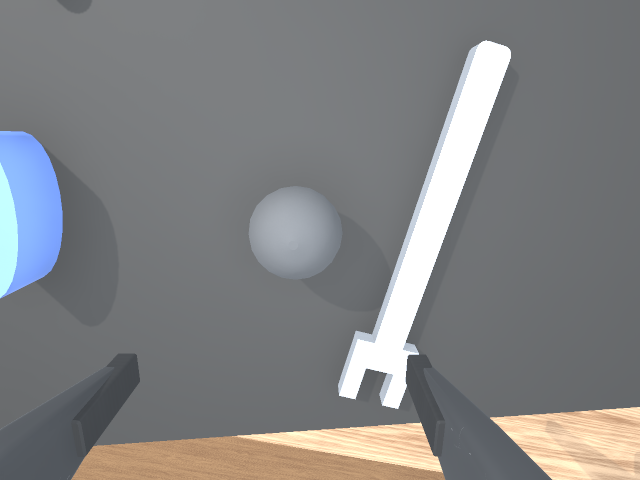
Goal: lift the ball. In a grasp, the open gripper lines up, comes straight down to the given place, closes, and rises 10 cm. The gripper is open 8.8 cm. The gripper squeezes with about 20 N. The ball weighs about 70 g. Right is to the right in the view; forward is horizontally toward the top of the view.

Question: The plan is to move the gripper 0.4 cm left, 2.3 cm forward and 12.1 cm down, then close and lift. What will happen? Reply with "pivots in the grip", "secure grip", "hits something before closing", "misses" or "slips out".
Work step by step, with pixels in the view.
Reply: Open fingertips: (215, 221) and (355, 222)
Their height above the table: 3.7 cm
Way in: clear.
The fingers overlap it by 2.3 cm from their tips.
Width at the pads: 5.6 cm
Once gripped, the pads press on it about 15° from head-on.
Weight: about 70 g
Center of mass: (295, 232), 0.9 cm horizontally from the middle of where it's gripped
The pads can hold that.
Answer: secure grip
